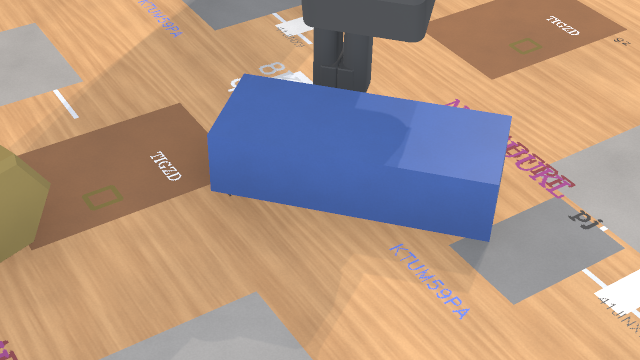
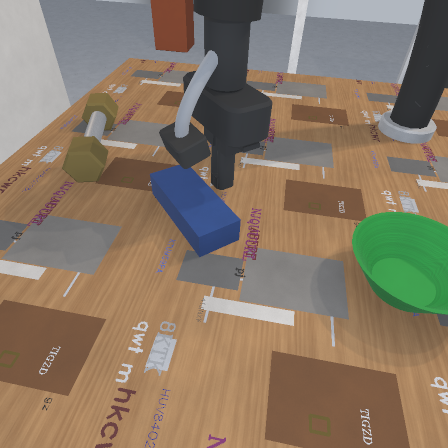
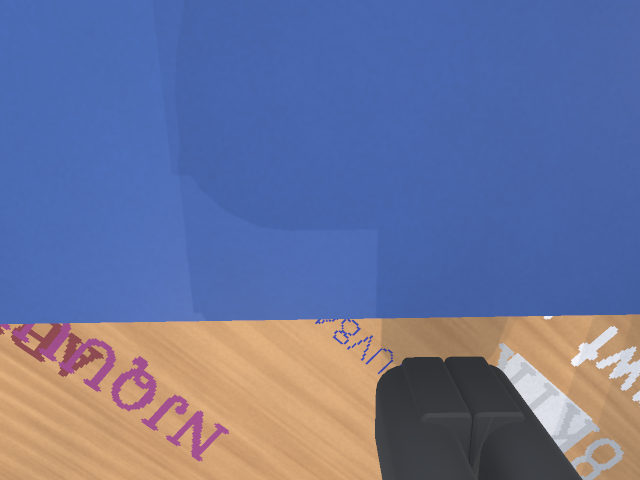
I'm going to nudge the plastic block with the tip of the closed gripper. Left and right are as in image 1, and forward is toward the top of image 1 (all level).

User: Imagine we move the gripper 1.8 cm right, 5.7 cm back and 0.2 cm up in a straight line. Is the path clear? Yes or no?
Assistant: No
